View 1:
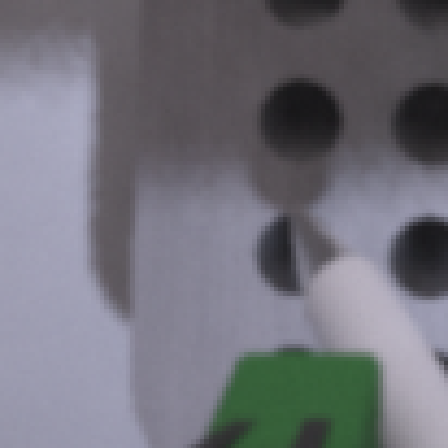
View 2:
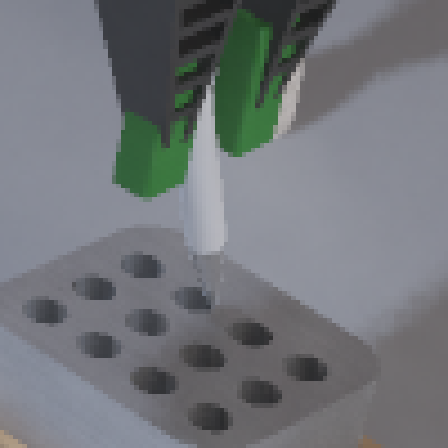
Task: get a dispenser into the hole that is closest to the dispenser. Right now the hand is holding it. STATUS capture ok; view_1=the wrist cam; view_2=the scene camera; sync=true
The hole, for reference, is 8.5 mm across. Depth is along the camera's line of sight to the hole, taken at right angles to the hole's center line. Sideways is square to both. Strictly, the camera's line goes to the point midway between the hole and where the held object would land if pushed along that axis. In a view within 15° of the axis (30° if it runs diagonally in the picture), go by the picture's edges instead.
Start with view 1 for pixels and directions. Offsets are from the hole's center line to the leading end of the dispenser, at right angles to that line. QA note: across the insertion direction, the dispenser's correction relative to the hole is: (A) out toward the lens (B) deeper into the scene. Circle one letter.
B
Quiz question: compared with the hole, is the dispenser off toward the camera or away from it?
Toward it
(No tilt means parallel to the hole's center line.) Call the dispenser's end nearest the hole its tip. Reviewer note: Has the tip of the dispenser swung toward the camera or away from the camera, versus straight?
The tip has swung 9.5° away from the camera.
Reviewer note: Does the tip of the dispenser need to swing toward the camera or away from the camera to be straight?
The tip needs to swing 9.5° toward the camera.
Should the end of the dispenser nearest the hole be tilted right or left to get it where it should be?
right
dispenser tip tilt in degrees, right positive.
-20.9
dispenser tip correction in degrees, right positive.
20.9
